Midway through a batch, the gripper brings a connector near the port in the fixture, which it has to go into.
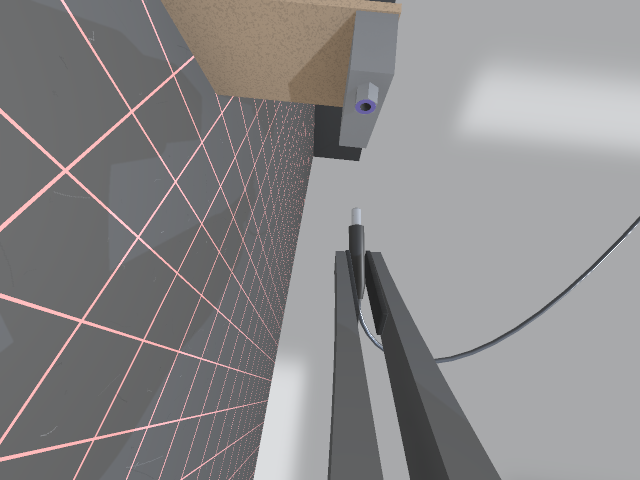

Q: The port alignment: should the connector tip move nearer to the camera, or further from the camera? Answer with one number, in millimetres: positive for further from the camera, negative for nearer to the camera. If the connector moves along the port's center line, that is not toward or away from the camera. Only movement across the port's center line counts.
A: -16

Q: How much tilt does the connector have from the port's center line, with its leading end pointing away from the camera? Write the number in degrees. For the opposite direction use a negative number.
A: 4

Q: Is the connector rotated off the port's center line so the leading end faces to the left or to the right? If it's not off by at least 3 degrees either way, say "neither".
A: left

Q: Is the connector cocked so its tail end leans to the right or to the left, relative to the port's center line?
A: right

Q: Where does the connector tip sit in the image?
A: (356, 208)

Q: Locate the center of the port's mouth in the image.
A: (365, 107)

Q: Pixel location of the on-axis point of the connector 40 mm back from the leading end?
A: (357, 277)

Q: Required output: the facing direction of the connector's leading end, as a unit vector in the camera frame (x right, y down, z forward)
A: [0.02, -0.98, 0.21]

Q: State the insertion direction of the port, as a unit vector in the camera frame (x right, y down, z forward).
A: [0.11, -0.99, 0.13]

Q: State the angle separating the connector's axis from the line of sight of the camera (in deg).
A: 70 degrees

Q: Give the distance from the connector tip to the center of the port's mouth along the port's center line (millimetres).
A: 53 mm

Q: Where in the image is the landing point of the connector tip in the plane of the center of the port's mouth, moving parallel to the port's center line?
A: (363, 126)

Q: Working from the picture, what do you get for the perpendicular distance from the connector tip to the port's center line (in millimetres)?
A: 16 mm
